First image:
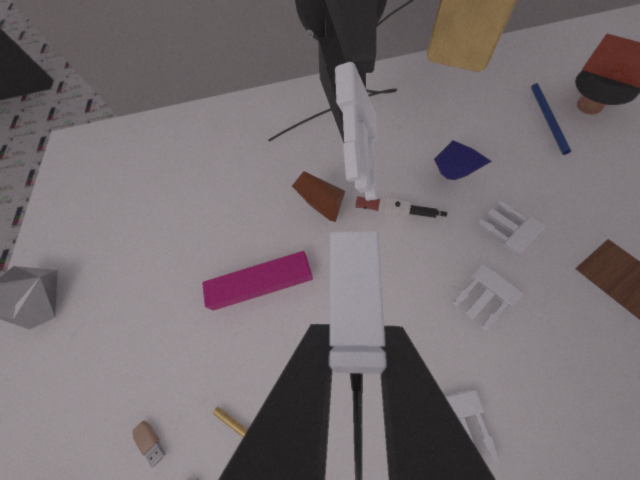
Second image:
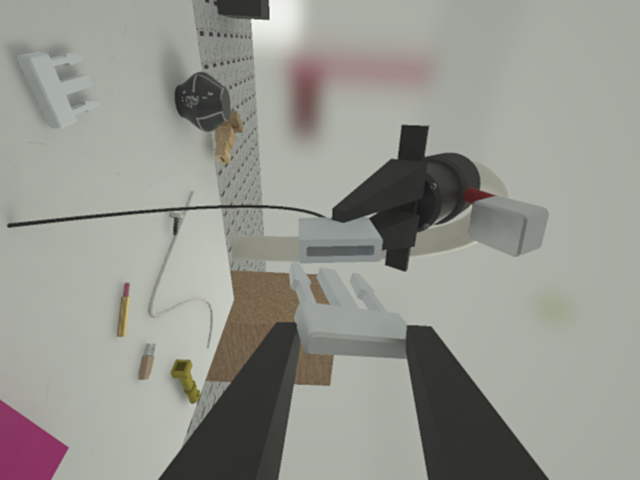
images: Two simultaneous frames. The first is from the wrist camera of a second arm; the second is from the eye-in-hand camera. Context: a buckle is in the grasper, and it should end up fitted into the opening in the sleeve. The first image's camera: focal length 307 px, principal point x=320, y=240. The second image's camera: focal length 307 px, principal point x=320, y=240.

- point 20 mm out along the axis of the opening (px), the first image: x=352, y=205

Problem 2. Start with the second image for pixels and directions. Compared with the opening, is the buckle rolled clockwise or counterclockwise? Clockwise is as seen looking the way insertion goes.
clockwise

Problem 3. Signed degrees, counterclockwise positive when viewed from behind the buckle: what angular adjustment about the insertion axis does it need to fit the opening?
+18

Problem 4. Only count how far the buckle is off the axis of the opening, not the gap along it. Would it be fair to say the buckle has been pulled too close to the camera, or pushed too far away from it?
pulled
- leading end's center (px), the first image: x=363, y=190
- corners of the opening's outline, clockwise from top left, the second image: x=306, y=246, x=374, y=245, x=373, y=255, x=306, y=256

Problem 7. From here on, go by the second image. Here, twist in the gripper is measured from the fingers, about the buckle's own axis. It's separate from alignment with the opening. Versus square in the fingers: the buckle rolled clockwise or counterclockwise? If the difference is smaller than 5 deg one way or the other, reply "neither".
clockwise
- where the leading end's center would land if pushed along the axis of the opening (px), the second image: x=320, y=242
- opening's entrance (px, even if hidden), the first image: x=353, y=255

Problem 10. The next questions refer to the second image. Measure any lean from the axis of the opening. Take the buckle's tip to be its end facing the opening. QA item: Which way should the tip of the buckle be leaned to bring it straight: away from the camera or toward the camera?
The tip should be leaned 4° away from the camera.

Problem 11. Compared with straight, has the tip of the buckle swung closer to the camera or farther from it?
closer
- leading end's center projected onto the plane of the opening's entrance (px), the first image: x=366, y=264

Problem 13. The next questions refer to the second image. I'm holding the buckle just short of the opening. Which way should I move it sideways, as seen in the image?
Right.
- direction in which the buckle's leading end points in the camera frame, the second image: [-0.26, -0.41, 0.87]
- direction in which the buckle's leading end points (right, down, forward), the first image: [0.03, 0.99, -0.16]
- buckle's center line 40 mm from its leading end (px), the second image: x=360, y=335
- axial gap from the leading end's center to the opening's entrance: 33 mm
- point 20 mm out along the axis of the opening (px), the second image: x=346, y=268
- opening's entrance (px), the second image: x=340, y=251
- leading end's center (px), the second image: x=325, y=272
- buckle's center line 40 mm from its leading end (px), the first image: x=358, y=103

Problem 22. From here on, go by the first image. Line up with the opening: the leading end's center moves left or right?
left
